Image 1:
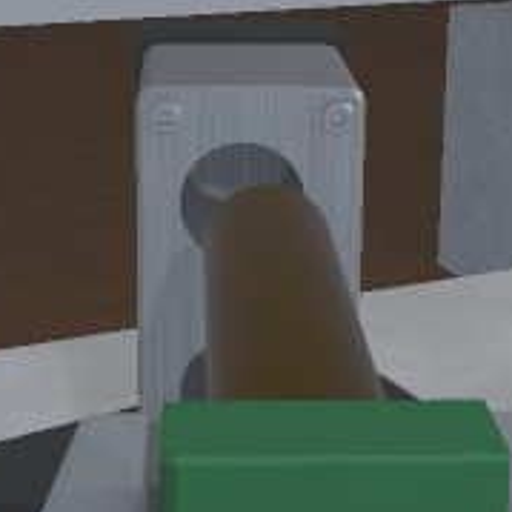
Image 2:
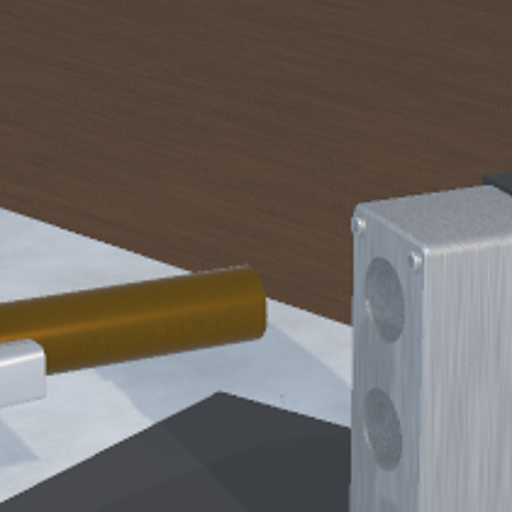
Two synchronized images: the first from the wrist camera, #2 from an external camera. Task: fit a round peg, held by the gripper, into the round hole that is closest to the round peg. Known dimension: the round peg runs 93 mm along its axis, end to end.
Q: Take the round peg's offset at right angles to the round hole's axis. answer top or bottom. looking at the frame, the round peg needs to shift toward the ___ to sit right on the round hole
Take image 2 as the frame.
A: bottom
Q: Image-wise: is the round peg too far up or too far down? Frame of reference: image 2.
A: Too far up
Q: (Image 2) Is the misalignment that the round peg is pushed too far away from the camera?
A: No
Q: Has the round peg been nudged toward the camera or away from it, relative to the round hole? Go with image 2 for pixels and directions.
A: Toward it
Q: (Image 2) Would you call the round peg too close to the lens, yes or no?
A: Yes
